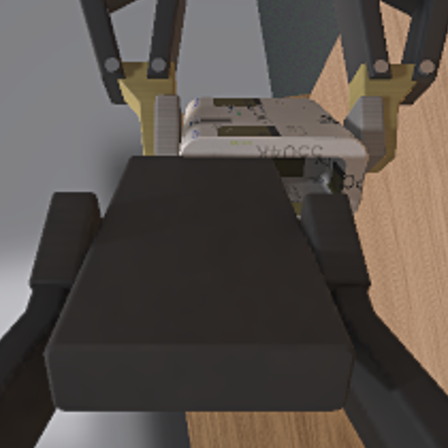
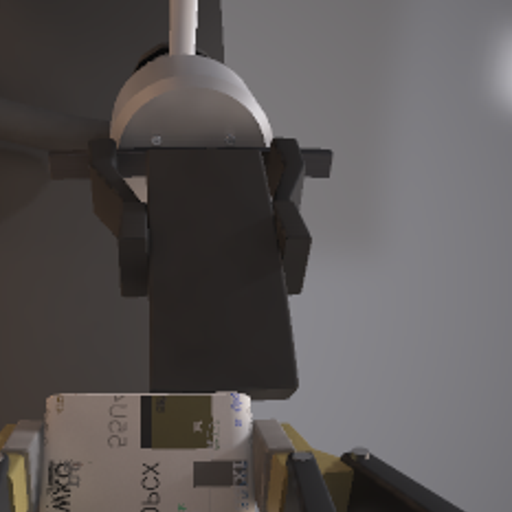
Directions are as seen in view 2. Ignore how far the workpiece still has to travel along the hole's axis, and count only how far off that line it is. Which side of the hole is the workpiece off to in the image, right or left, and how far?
Right, 22.1 mm
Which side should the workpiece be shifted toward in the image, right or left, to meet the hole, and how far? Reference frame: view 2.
Left, 22.1 mm
